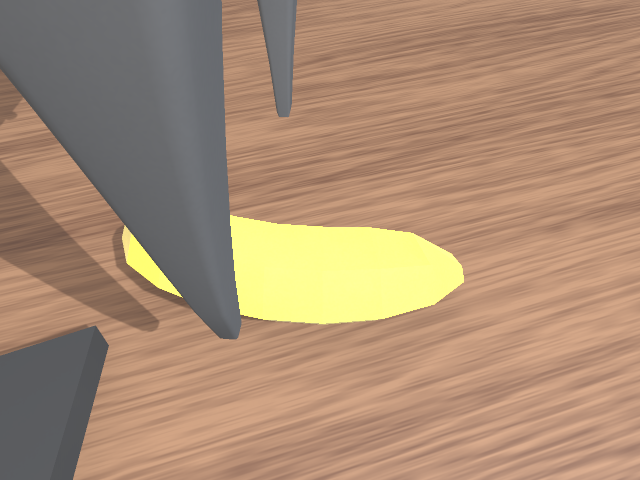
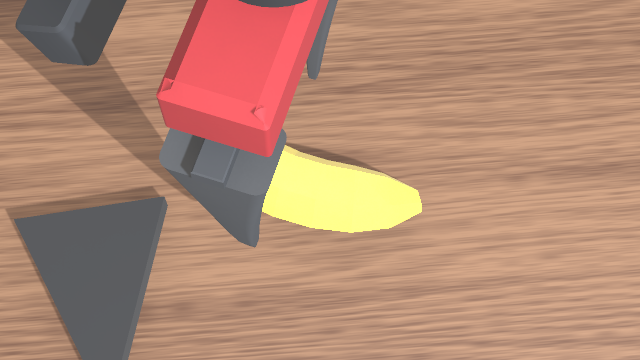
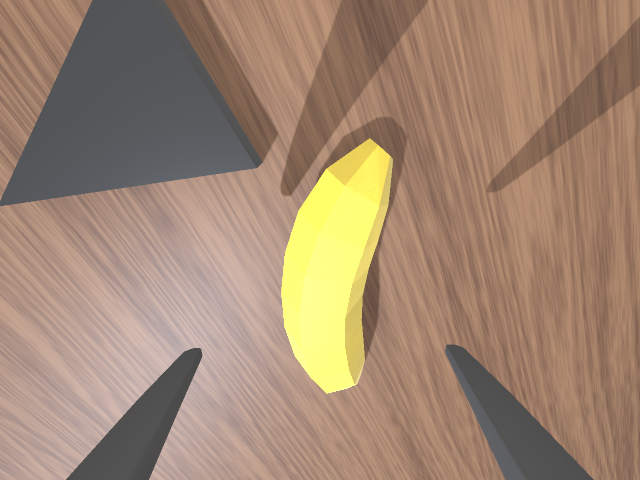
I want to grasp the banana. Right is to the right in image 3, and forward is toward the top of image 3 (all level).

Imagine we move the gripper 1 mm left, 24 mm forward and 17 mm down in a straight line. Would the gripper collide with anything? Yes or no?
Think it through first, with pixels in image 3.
Path of the gripper's tip: (323, 350) to (319, 259)
Height above the table: 47 mm to 30 mm
Nothing is in the way.
Answer: No
